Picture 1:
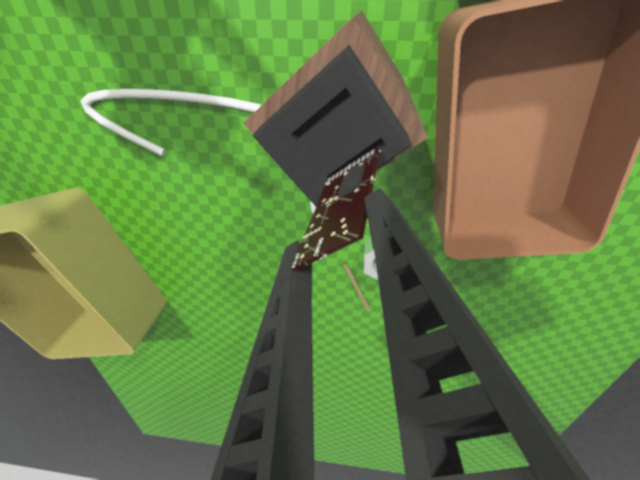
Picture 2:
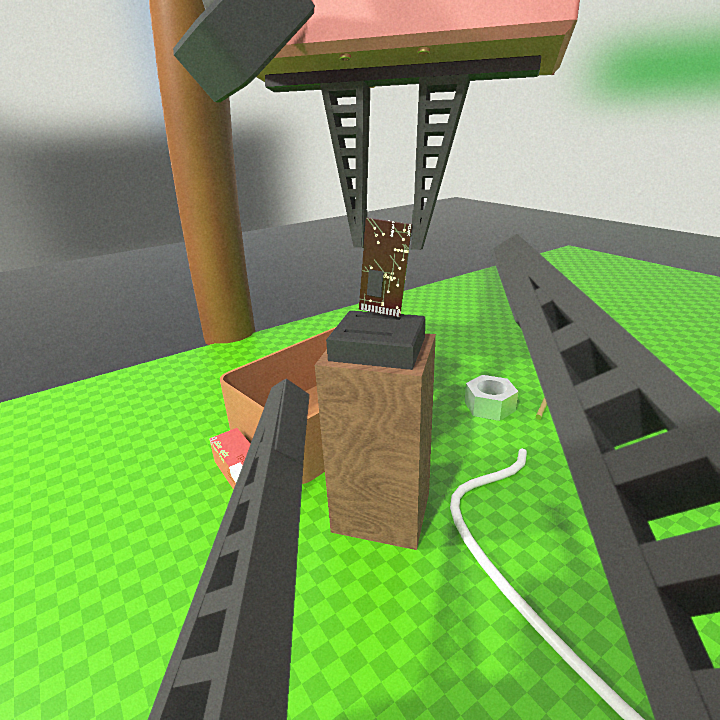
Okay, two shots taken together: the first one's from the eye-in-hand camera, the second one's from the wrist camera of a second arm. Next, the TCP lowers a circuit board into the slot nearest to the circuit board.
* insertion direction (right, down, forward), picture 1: [0.13, -0.60, 0.79]
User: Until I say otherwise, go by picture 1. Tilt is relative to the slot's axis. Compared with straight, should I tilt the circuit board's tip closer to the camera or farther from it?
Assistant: Farther from the camera.
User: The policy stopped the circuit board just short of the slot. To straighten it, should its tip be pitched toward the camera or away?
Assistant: Its tip should be pitched away from the camera.
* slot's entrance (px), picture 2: (377, 317)
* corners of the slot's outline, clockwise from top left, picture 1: (325, 176), (381, 137), (386, 145), (331, 183)
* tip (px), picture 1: (352, 165)
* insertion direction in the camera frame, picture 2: [0.04, 0.88, 0.47]
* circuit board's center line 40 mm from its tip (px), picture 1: (331, 231)
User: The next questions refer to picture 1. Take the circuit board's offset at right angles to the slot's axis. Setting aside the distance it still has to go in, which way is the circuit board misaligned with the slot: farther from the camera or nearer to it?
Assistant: Farther
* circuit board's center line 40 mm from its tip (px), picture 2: (386, 240)
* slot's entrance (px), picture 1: (354, 161)
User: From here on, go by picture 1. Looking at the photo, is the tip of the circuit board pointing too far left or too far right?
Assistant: It's pointing too far right.
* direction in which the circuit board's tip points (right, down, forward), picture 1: [0.22, -0.64, 0.73]
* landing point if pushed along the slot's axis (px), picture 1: (352, 162)
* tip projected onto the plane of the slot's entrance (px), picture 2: (379, 317)
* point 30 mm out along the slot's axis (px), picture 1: (350, 200)
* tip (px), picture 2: (379, 313)
